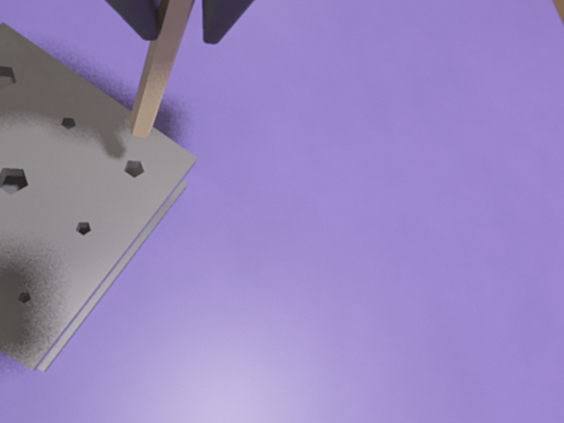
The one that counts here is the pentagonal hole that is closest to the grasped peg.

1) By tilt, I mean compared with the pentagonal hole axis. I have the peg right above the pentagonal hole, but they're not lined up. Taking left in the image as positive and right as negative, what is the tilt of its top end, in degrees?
-6°
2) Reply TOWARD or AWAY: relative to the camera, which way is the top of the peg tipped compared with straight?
AWAY
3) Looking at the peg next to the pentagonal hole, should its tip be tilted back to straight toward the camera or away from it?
Its tip should be tilted back away from the camera.
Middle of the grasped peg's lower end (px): (139, 129)
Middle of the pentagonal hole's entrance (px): (134, 168)
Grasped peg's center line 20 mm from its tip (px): (152, 86)
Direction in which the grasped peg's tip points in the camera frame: [-0.38, 0.35, 0.86]
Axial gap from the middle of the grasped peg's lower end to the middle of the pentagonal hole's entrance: 26 mm
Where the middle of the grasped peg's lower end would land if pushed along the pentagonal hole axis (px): (135, 166)
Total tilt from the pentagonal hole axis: 8°
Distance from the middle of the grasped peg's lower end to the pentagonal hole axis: 1 mm
